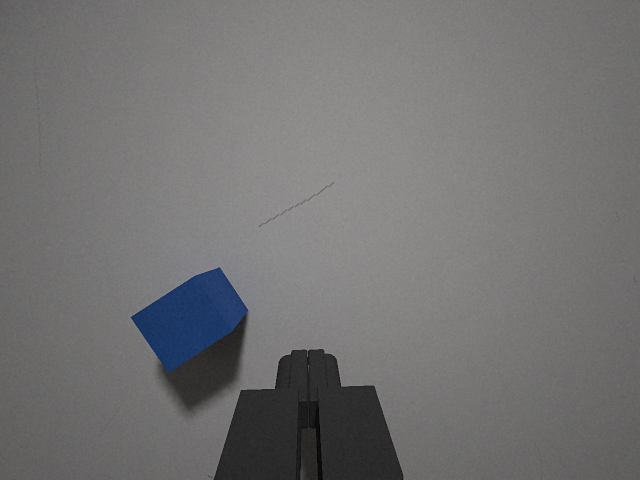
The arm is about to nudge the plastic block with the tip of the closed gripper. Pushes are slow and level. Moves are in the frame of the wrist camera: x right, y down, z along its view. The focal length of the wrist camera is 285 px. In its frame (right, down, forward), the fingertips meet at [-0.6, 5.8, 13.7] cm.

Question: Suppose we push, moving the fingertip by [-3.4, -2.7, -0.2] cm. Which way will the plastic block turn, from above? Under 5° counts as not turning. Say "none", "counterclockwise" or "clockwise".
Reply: counterclockwise

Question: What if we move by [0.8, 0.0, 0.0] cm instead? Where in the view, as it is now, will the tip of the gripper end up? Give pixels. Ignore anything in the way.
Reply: [324, 361]

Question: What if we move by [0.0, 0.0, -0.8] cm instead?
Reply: [307, 368]

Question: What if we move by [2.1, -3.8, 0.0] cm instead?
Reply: [352, 282]

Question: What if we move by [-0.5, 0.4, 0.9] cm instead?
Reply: [298, 361]

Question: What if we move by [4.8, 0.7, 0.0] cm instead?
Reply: [407, 375]

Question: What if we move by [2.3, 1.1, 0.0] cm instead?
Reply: [356, 385]
